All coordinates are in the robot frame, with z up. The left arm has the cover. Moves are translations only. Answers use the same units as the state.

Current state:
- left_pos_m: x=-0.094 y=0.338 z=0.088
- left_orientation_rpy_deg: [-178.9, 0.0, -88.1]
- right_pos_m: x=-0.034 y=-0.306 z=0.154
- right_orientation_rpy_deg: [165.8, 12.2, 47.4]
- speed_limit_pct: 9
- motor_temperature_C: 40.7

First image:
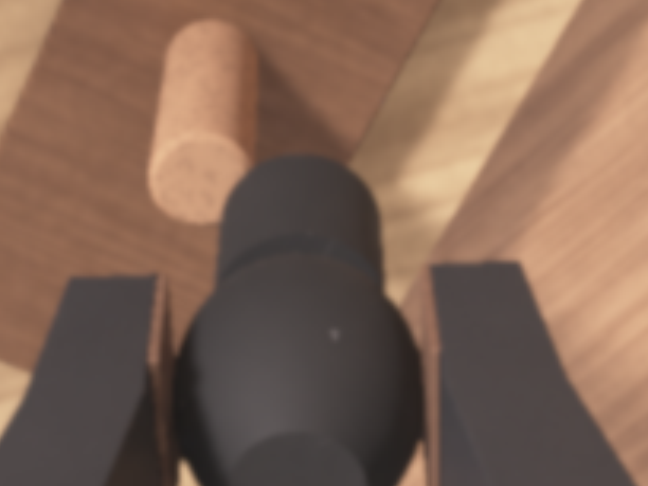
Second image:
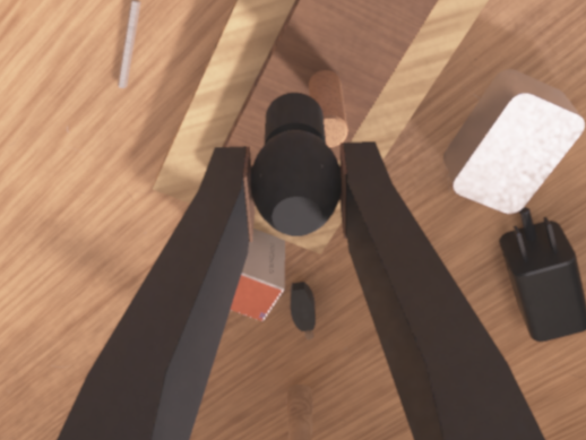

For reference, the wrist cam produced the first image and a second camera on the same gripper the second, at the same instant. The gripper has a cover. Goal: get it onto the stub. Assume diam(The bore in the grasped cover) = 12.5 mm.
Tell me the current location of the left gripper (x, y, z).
x=-0.094 y=0.338 z=0.088

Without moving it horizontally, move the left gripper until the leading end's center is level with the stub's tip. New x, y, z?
x=-0.094 y=0.338 z=0.088
